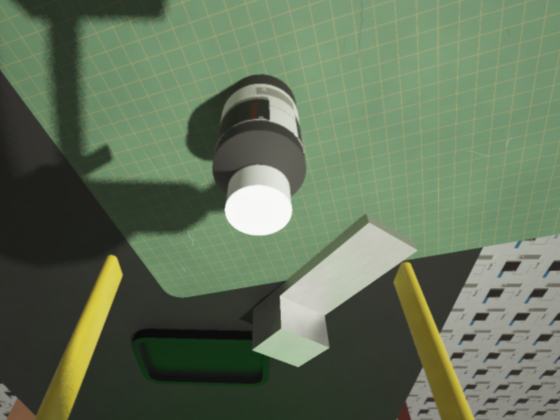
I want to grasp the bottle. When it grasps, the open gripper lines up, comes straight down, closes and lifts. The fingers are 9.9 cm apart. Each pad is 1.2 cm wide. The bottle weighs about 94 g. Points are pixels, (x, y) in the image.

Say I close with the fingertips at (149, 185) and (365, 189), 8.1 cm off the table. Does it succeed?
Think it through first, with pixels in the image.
Way in: clear.
The fingers overlap it by 1.6 cm from their tips.
Width at the pads: 2.7 cm
Once gripped, the pads press on it head-on.
Weight: about 94 g
Center of mass: (259, 143), 0.0 cm horizontally from the middle of where it's gripped
The pads can hold that.
Answer: Yes.
